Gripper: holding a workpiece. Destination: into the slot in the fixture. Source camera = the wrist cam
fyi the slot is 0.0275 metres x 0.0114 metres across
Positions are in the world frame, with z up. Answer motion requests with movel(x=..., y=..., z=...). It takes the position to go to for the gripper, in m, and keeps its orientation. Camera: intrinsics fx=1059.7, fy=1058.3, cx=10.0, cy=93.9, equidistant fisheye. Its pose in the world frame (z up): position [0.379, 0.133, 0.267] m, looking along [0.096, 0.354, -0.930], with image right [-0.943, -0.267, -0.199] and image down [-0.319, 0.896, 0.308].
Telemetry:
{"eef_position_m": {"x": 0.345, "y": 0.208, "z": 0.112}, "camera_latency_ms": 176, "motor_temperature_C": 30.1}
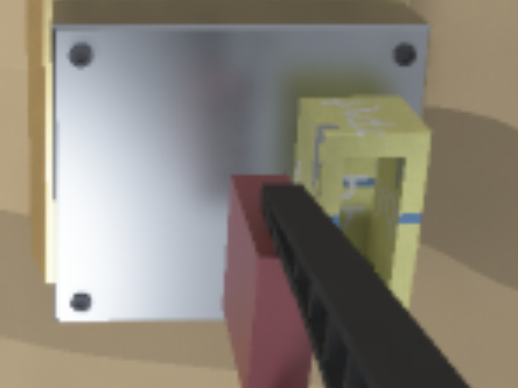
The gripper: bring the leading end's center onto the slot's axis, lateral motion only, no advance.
movel(x=0.325, y=0.201, z=0.109)
